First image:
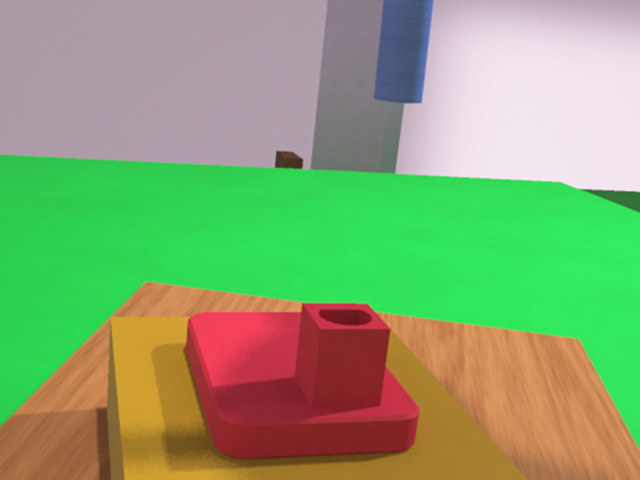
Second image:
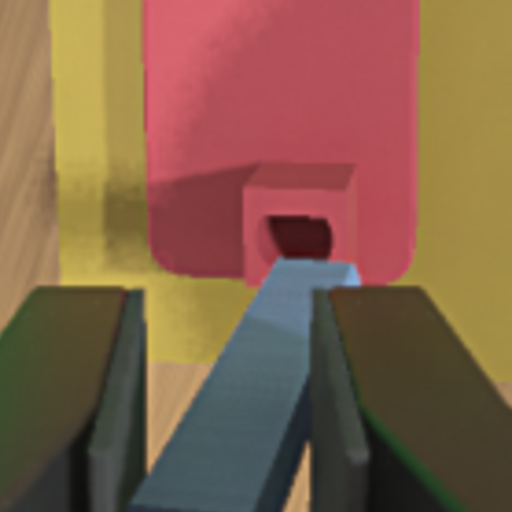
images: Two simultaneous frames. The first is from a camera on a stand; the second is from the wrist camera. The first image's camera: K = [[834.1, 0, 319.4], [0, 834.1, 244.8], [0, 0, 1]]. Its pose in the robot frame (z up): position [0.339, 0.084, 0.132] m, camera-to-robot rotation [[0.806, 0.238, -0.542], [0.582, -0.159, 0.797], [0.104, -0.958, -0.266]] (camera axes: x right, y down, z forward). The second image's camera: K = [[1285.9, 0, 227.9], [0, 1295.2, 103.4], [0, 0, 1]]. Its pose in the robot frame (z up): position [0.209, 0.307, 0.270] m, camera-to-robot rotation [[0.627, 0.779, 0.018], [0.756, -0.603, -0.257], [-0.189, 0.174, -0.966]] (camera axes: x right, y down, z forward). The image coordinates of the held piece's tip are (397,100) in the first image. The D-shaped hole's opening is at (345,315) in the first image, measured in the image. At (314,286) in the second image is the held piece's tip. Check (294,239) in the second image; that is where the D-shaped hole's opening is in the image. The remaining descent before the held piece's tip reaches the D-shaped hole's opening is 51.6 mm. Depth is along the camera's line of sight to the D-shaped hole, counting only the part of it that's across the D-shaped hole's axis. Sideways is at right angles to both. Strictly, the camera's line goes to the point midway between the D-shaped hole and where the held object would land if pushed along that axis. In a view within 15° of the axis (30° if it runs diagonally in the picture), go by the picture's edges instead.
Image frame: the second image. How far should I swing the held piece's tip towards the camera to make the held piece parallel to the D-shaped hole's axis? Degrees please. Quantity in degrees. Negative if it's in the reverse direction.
0
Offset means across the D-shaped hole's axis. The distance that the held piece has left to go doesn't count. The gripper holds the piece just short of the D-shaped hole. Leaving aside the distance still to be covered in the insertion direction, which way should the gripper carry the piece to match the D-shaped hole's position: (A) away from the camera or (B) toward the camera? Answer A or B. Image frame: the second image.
A
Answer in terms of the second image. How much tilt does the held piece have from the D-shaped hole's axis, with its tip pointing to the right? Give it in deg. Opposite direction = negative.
1
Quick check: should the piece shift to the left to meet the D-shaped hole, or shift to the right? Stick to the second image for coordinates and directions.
It should shift to the left.
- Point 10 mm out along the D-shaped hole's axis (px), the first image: (349,276)
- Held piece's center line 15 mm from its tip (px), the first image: (404,36)
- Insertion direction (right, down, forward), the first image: [-0.10, 0.96, 0.27]
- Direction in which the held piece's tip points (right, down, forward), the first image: [-0.08, 0.96, 0.26]
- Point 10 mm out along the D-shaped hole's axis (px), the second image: (285,256)
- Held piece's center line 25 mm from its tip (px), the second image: (282,355)
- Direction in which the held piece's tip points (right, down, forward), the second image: [0.21, -0.16, 0.96]
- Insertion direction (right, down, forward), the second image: [0.19, -0.17, 0.97]
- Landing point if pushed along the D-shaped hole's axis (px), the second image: (353,188)
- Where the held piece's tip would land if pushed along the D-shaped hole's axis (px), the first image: (371,302)
